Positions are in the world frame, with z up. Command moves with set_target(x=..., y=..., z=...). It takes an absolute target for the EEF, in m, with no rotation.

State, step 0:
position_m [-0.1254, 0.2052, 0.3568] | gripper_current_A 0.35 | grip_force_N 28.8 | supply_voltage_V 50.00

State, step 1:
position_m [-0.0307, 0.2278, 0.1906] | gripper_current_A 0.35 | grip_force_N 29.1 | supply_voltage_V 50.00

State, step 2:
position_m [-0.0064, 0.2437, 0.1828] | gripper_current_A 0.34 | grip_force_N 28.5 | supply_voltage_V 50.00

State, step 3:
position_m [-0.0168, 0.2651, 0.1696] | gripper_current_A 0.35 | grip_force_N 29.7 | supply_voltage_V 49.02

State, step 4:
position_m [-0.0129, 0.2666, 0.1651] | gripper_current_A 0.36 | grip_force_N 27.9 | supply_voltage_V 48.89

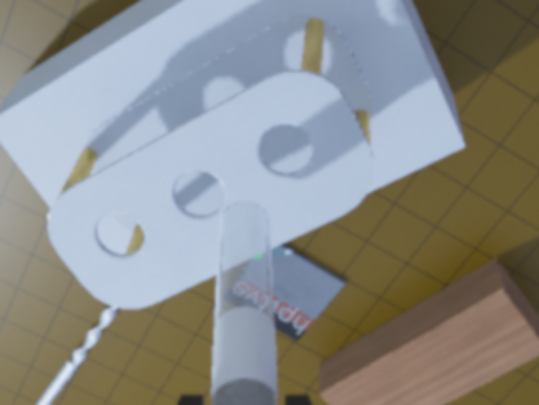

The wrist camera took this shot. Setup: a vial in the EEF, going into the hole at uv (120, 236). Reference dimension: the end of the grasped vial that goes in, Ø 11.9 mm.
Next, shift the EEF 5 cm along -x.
set_target(x=-0.0629, y=0.2666, z=0.1651)
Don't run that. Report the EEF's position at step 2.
[-0.0064, 0.2437, 0.1828]
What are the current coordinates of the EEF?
[-0.0129, 0.2666, 0.1651]
